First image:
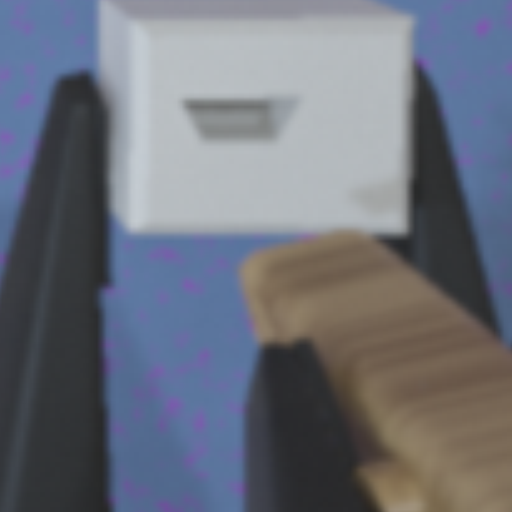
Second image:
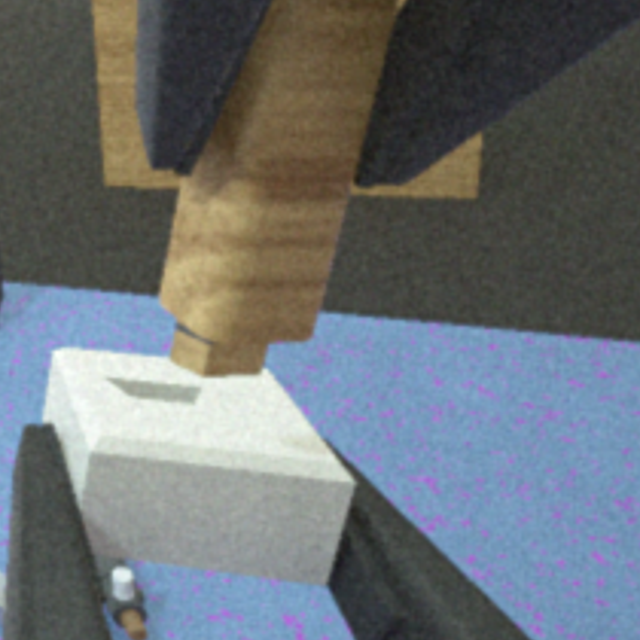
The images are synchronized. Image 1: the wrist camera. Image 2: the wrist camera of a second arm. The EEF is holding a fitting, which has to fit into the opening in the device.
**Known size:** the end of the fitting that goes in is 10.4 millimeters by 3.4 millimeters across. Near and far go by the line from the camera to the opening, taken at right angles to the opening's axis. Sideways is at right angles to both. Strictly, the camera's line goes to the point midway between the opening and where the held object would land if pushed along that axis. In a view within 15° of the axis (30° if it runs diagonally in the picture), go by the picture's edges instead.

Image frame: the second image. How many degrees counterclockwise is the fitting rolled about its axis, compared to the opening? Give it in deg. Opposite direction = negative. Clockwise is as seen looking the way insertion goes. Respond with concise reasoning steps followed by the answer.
Across its tip, its midline runs from [181, 370] to [261, 367]
Matched to the opening, that would run from [176, 364] to [268, 373]
So it's rolled about 16° counterclockwise
=> +16

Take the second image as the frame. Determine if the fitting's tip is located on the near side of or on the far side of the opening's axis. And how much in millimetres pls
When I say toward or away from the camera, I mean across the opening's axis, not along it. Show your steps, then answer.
The second image: tip at [221, 368], opening at [157, 391]
The first image: tip at [292, 269], opening at [240, 119]
Let g be the gap along the axis, d the offset away from the second image's camera, and s the offset to the right in the second image
s ≈ 6.0 mm
In the second image it looks 4.3 mm out along the axis: 0.88 g + 0.48 d - 0.01 s = 4.3
In the first image it looks 8.3 mm across the axis (down is positive): -0.95 d - 0.31 s = 8.3
Solving: g = 10.8 mm, d = -10.7 mm
=> 10.7 mm to the near side
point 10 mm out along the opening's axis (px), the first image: [273, 146]
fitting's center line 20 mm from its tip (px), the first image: [379, 355]
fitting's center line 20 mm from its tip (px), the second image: [259, 201]
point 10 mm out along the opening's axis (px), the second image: [171, 321]
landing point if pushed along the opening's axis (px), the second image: [203, 451]
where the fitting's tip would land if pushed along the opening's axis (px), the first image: [254, 232]
